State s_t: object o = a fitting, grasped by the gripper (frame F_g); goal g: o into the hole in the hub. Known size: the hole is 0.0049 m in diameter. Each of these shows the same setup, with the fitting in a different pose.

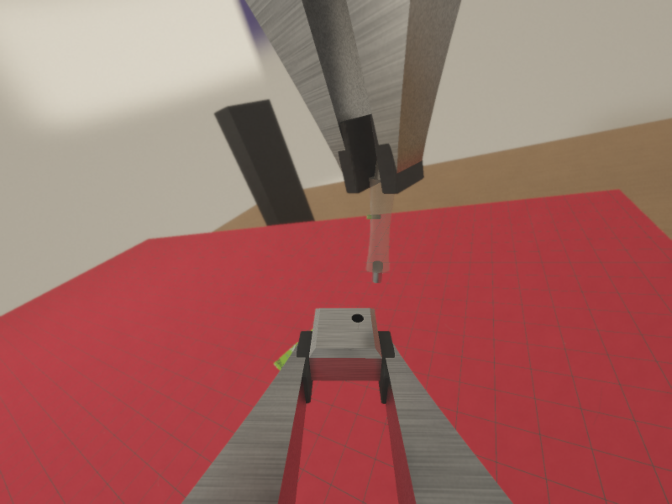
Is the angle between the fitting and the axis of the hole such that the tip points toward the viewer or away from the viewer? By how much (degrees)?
0.0 degrees
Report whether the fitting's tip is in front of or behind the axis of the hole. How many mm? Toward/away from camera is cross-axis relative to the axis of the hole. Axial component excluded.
9 mm behind
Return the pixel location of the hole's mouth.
[357, 318]

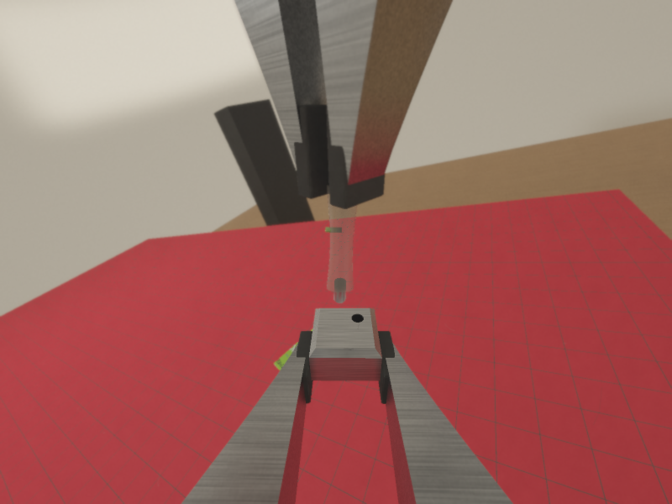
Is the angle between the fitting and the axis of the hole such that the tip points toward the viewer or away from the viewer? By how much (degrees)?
2.6 degrees away
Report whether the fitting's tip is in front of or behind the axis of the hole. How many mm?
8 mm in front
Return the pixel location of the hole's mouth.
[357, 318]

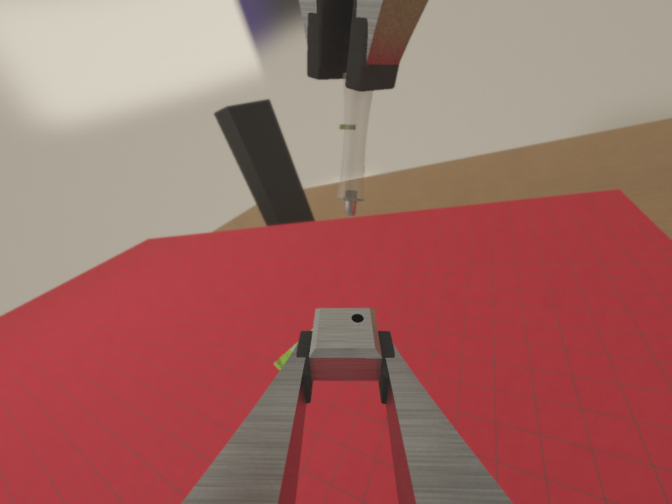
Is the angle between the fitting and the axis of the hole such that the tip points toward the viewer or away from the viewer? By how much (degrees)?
4.6 degrees toward
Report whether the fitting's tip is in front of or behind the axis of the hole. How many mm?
7 mm behind
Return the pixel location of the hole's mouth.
[357, 318]

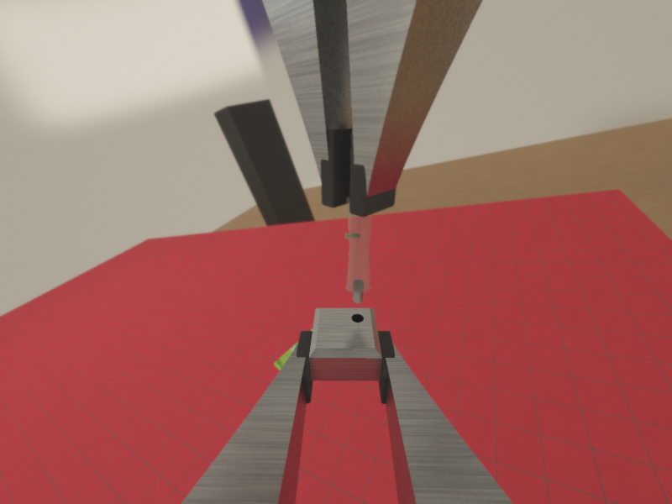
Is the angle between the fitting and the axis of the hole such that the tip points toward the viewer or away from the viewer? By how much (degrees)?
0.0 degrees
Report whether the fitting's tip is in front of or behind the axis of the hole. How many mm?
0 mm
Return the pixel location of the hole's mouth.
[357, 318]

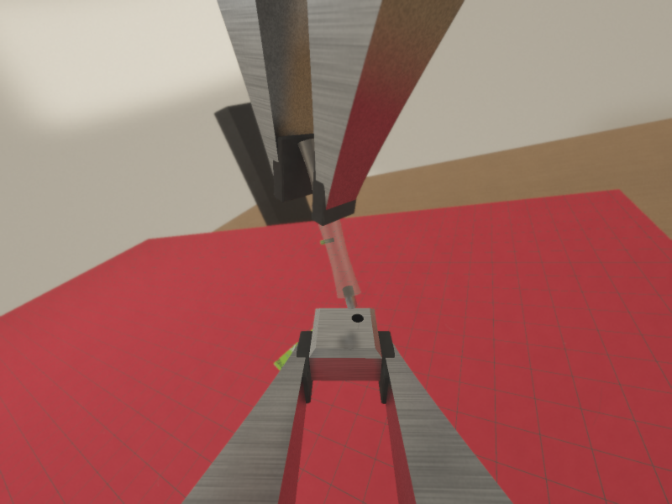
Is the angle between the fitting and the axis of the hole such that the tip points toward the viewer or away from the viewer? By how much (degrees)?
13.2 degrees toward
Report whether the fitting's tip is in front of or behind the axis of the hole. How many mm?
2 mm in front
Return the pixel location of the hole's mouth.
[357, 318]

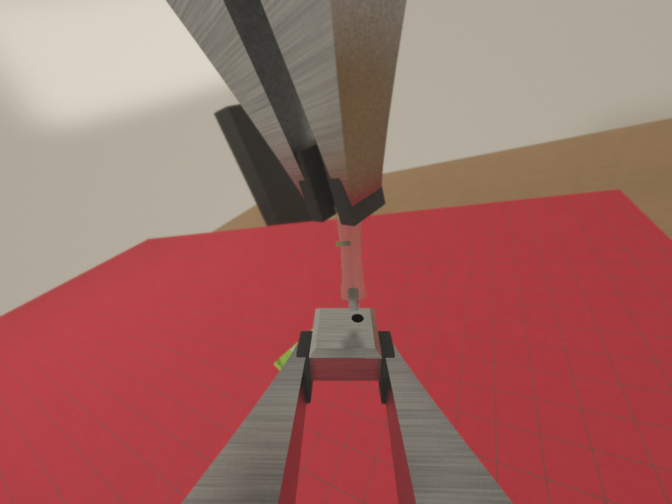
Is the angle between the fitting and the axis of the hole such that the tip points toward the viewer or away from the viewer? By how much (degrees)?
2.8 degrees toward
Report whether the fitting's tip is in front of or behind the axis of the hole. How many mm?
2 mm in front
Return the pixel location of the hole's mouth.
[357, 318]

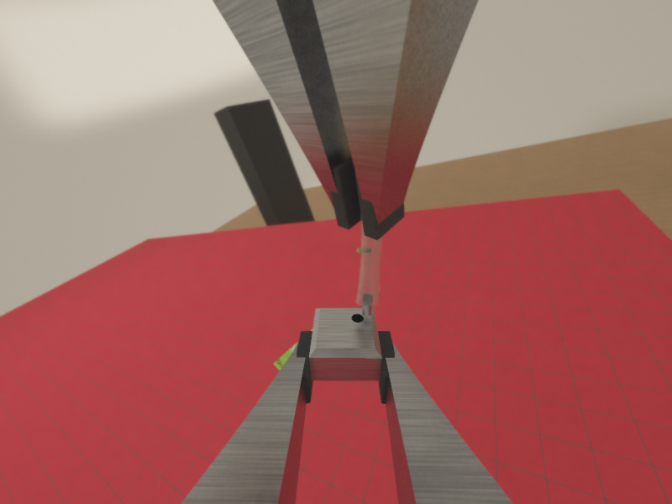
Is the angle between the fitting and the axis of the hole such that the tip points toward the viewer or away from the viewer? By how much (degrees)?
6.5 degrees toward
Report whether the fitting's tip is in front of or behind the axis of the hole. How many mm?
1 mm behind
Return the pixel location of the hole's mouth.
[357, 318]

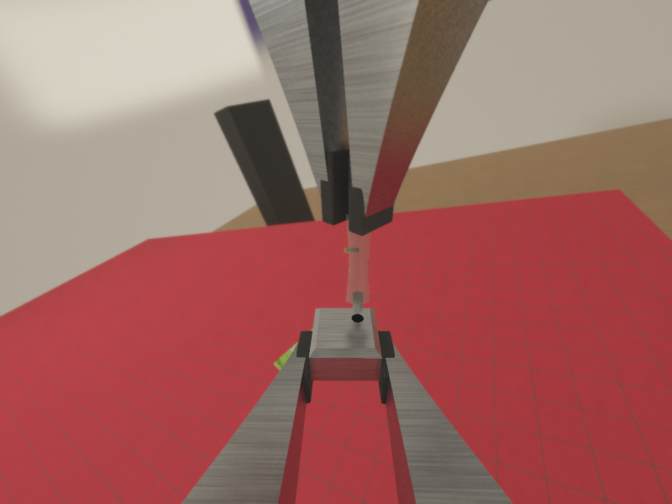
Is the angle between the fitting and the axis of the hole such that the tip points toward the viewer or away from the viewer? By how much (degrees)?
0.0 degrees
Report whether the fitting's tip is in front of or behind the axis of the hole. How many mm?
0 mm
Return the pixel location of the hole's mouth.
[357, 318]
